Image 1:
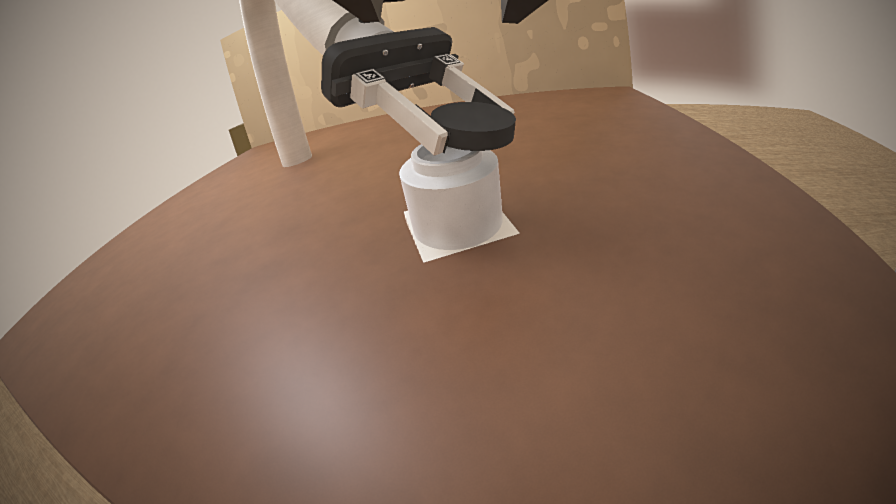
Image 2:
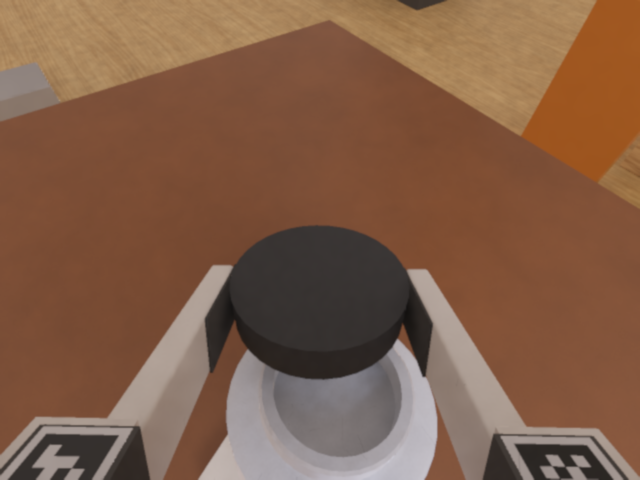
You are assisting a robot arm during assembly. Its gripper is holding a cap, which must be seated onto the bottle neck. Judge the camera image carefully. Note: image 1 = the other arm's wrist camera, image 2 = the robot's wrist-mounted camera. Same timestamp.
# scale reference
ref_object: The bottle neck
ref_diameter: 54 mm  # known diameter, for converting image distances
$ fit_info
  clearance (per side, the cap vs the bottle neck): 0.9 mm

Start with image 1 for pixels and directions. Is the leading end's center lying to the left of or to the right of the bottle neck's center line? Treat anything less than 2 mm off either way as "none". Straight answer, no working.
right

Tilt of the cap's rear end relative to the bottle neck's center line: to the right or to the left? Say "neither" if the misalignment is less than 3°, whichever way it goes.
right

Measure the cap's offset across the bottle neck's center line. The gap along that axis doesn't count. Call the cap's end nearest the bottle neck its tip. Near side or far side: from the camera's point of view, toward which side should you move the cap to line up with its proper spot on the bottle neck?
Far side

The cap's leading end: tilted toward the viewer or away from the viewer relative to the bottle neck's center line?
away

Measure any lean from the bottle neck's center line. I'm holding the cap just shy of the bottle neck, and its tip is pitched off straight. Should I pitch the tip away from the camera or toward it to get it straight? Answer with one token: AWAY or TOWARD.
TOWARD

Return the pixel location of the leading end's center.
x=472, y=133

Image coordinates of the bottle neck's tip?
x=445, y=148

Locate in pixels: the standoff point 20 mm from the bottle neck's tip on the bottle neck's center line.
x=441, y=124

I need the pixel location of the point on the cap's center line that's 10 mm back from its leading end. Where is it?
x=473, y=120

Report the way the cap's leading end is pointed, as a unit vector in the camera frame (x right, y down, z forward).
[-0.01, 0.75, 0.66]

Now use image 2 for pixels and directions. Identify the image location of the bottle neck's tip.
x=337, y=384

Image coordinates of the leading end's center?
x=319, y=304

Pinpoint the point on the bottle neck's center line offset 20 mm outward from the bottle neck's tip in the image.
x=346, y=357

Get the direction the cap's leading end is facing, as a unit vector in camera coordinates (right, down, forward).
[-0.02, 0.79, 0.61]

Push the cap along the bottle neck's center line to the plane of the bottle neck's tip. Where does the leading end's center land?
x=315, y=325

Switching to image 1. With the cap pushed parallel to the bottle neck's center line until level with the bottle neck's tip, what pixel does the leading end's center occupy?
x=474, y=150

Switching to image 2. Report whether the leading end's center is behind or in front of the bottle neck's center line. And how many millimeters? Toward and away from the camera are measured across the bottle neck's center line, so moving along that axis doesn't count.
20.3 mm behind

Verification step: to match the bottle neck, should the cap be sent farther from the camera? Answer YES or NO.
NO
